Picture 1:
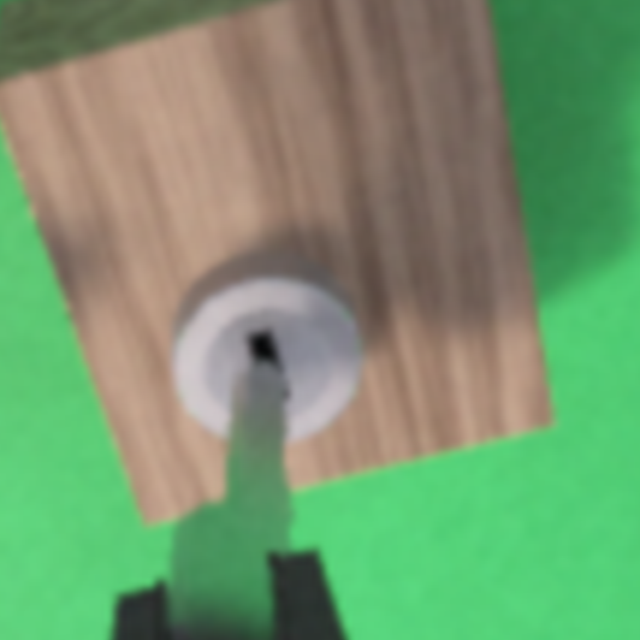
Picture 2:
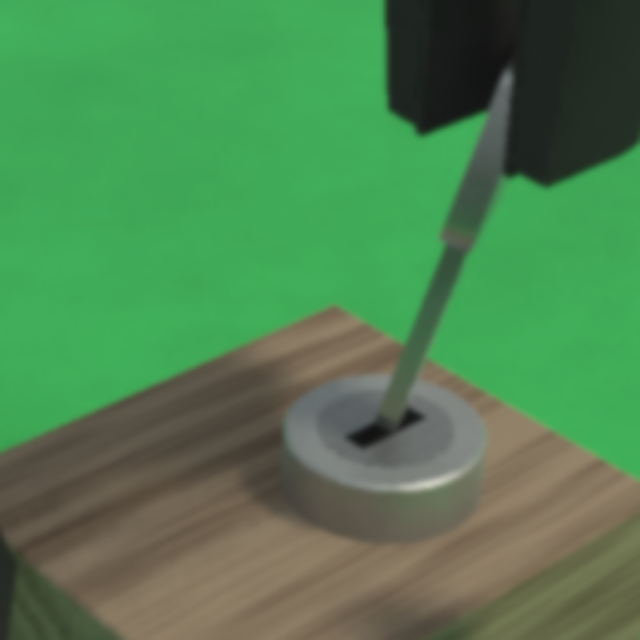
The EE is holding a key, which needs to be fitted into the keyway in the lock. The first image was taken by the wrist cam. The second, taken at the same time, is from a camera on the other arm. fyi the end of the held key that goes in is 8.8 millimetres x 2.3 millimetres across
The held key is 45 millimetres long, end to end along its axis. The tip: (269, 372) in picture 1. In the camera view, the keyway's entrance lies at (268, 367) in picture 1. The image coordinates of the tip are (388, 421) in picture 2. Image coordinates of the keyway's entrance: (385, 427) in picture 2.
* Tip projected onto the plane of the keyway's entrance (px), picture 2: (387, 426)

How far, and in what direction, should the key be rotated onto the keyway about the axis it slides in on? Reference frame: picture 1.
31 degrees clockwise

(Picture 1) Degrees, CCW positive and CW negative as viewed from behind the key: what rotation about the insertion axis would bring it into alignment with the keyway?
-31°
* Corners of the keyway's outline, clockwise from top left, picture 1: (244, 334), (271, 327), (291, 398), (265, 405)
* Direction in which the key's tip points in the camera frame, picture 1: [0.08, -0.80, 0.59]
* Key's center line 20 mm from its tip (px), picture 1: (261, 506)
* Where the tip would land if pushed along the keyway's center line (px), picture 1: (269, 370)
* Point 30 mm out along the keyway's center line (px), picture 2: (402, 173)
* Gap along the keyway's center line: 0.6 mm

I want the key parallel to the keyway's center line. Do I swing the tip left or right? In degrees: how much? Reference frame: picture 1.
8° left
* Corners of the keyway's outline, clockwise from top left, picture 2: (342, 437), (407, 405), (427, 417), (362, 450)
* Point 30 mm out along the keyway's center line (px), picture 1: (288, 518)

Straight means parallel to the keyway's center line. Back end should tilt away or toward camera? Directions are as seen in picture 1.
toward

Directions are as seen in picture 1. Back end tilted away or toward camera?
away

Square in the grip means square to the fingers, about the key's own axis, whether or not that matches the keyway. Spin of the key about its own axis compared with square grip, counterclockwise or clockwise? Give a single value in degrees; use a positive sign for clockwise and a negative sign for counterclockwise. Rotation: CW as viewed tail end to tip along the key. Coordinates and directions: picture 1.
-32
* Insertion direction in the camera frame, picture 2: [-0.02, 0.83, 0.56]

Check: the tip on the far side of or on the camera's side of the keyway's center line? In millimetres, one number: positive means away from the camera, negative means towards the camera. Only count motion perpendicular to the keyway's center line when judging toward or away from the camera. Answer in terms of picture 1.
0.4
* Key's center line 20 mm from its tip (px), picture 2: (452, 262)

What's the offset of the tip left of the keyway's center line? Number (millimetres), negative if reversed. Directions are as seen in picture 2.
-0.3
